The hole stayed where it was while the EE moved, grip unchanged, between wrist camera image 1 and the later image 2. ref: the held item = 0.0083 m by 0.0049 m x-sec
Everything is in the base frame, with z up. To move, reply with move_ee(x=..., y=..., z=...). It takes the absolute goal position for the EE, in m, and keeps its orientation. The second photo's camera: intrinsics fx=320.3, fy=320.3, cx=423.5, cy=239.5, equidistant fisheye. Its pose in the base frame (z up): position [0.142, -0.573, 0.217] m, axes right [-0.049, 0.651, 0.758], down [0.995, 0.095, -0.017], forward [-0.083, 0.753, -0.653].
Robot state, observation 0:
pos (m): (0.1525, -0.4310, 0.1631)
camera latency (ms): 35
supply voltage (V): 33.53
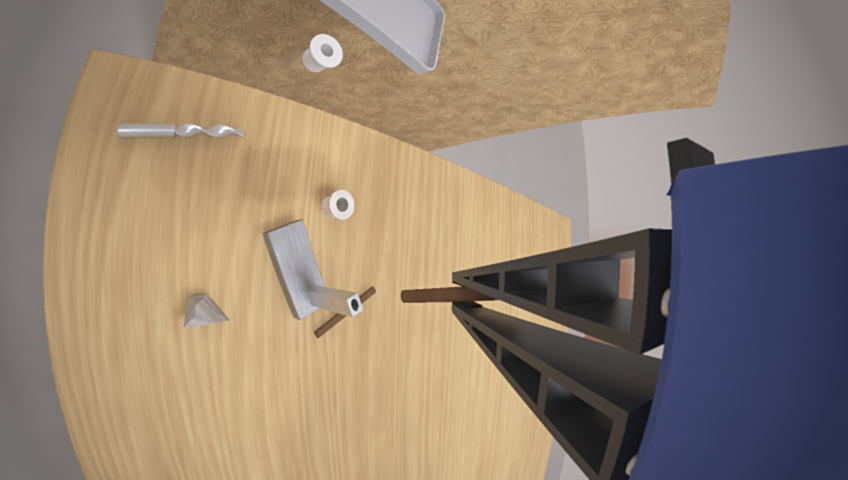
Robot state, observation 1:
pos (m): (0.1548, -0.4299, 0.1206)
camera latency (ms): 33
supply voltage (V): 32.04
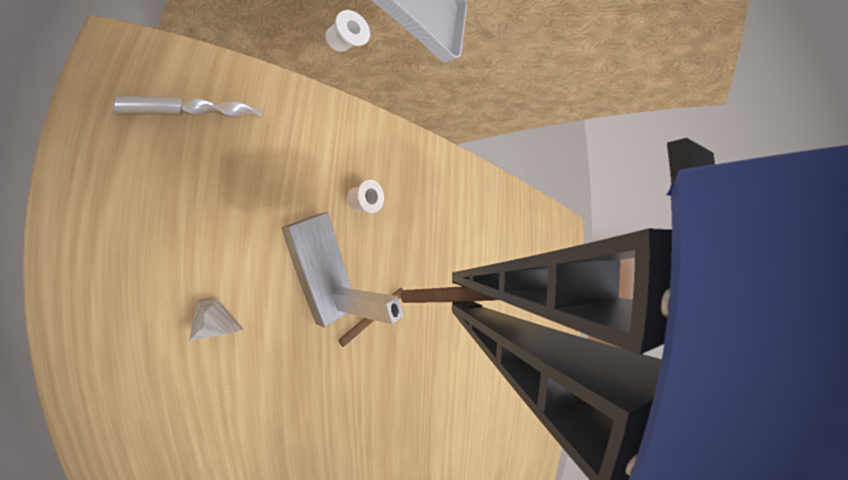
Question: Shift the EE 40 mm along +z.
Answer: move_ee(x=0.1548, y=-0.4299, z=0.1606)
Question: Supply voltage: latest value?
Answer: 32.04 V
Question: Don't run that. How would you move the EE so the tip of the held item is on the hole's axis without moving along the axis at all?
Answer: move_ee(x=0.1636, y=-0.4344, z=0.1206)
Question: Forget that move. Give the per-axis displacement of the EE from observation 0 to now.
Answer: (0.0023, 0.0011, -0.0425)
